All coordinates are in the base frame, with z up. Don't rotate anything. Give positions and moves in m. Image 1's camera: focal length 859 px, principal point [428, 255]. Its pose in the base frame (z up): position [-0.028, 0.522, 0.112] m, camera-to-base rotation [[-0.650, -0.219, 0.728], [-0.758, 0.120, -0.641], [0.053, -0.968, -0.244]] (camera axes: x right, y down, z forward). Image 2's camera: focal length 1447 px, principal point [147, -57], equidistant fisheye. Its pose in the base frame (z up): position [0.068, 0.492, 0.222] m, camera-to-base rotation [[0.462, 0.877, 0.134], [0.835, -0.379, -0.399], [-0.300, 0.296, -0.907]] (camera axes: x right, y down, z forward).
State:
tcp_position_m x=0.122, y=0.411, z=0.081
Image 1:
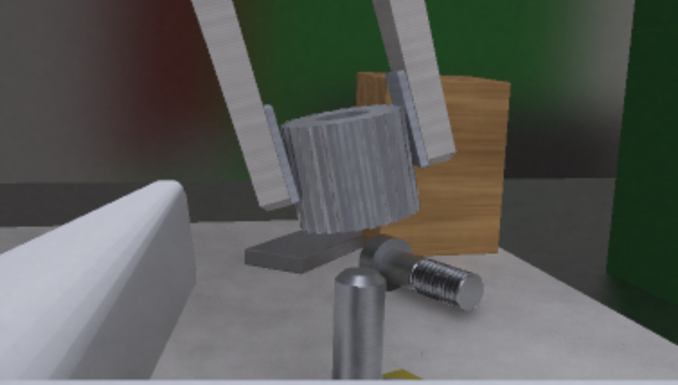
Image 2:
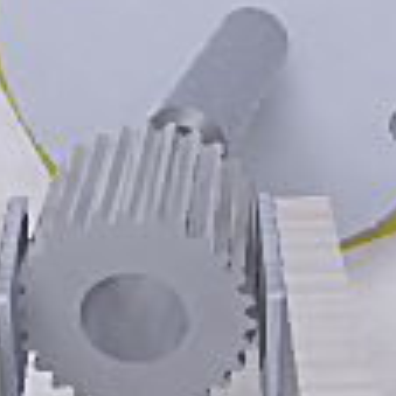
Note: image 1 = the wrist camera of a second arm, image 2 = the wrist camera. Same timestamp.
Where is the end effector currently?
x=0.122, y=0.411, z=0.081
